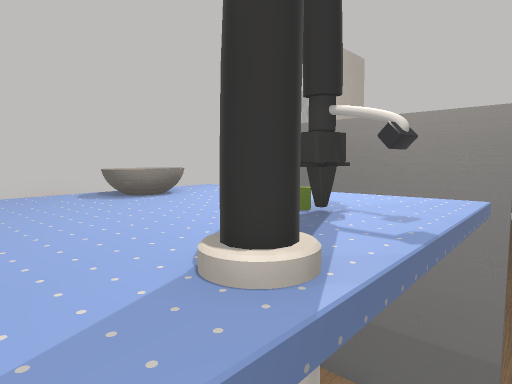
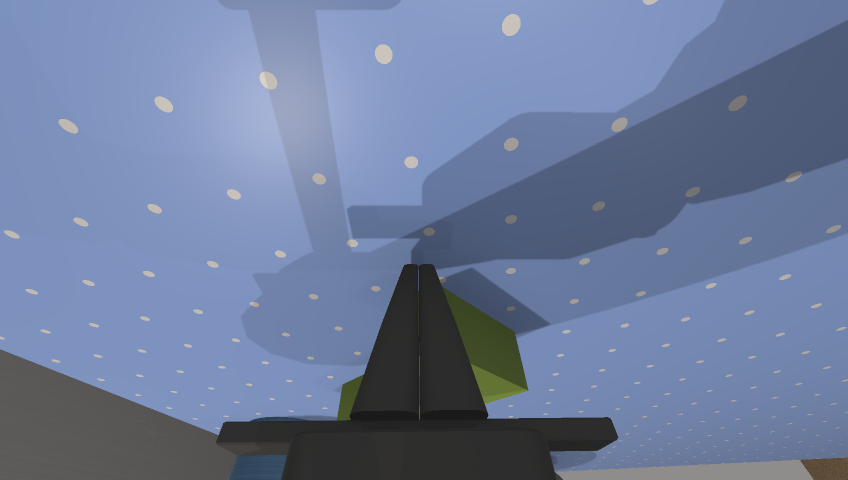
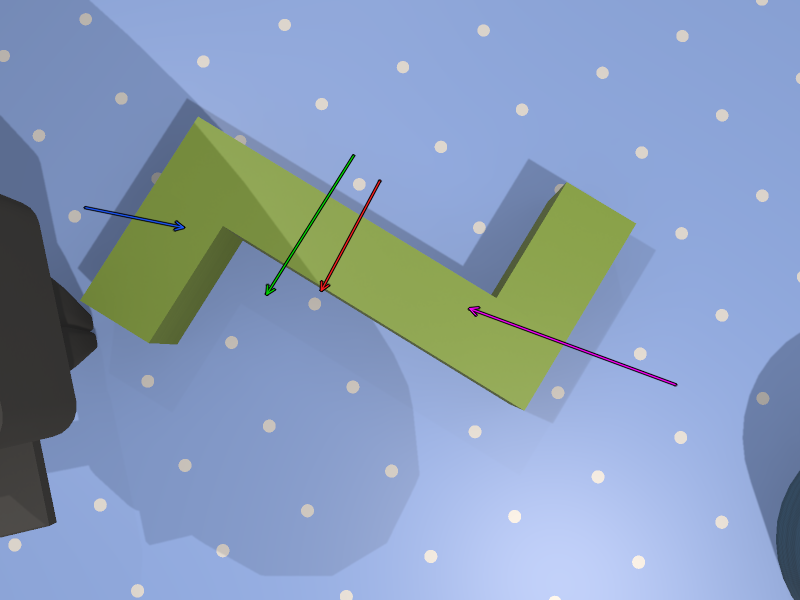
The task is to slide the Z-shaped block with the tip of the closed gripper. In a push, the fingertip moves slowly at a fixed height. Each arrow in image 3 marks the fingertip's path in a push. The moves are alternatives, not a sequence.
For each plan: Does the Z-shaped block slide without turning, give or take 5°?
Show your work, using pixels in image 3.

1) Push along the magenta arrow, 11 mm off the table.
Center of mass: (361, 267)
Path: (675, 384) to (469, 308)
The line of the push goes through the center of mass.
That leaves almost no lever to turn it.
Answer: Yes.

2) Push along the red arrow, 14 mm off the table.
Center of mass: (361, 267)
Path: (379, 180) to (321, 290)
Looking along the push, its line passes 9 mm right of the center of mass.
Pushing on the right turns it counterclockwise.
Answer: No.

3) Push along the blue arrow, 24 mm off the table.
Center of mass: (361, 267)
Path: (85, 207) to (183, 227)
Looking along the push, its line passes 1 mm left of the center of mass.
That leaves almost no lever to turn it.
Answer: Yes.
